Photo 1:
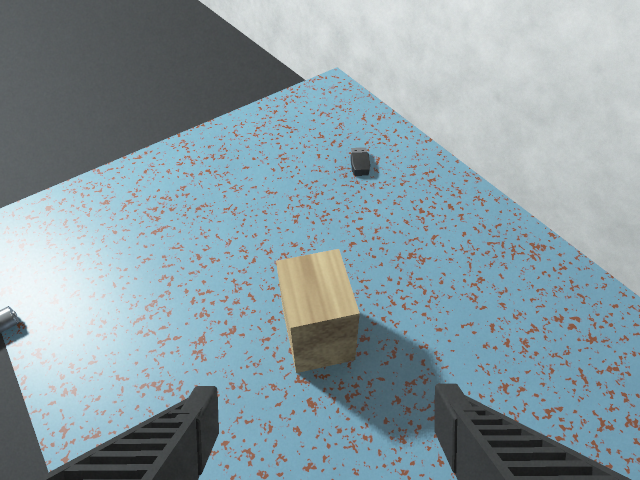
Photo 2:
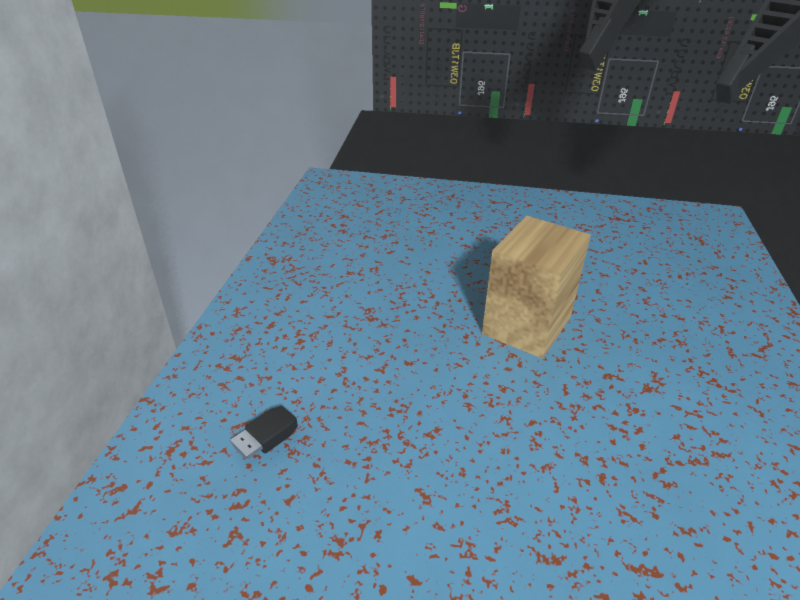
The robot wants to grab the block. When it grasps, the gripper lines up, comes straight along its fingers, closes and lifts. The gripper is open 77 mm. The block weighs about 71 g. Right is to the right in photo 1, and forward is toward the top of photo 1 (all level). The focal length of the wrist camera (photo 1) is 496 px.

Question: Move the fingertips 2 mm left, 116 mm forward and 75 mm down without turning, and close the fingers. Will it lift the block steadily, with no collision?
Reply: Yes.

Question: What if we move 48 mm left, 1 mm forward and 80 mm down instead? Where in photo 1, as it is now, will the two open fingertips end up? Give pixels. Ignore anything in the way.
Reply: (148, 467) and (307, 466)

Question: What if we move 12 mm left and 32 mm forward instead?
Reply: (199, 331) and (393, 328)

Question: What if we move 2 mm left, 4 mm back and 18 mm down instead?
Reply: (219, 437) and (421, 435)

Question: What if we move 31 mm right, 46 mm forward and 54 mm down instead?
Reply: (310, 356) and (464, 354)

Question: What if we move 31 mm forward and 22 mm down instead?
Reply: (236, 356) and (415, 355)

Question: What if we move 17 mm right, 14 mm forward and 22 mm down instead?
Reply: (274, 393) and (462, 392)
